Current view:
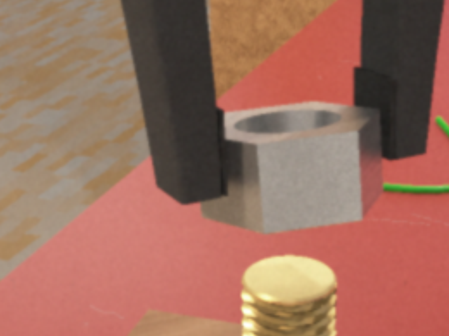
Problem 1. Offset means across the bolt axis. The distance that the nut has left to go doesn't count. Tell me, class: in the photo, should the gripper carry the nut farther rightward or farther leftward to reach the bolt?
It should carry it farther leftward.
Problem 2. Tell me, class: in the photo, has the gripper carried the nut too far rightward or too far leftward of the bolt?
It has carried it too far rightward.
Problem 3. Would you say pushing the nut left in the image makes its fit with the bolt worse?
No
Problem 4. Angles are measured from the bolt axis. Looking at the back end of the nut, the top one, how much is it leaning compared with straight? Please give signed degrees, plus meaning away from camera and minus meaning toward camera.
+8°
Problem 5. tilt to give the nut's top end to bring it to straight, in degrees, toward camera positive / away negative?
+8°
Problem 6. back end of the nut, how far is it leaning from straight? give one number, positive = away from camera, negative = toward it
+8°
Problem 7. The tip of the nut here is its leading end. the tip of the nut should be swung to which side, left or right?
left
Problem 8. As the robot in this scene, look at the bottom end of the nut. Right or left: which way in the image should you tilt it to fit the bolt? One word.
left
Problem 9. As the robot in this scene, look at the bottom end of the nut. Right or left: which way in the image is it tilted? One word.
right
